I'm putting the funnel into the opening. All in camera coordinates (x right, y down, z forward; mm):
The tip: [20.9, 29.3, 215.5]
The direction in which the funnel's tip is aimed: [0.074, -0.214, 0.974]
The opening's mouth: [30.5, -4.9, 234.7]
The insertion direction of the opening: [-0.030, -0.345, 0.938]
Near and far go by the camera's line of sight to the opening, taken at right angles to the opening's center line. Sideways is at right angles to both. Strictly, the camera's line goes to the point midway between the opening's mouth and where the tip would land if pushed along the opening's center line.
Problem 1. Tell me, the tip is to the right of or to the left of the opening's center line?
Left
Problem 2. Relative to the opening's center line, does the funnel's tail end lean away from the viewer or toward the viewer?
Toward
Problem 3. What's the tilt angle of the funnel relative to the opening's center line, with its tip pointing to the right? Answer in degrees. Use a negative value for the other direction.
3
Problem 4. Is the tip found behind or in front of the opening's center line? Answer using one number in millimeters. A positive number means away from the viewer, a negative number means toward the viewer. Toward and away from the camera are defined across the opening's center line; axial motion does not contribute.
20
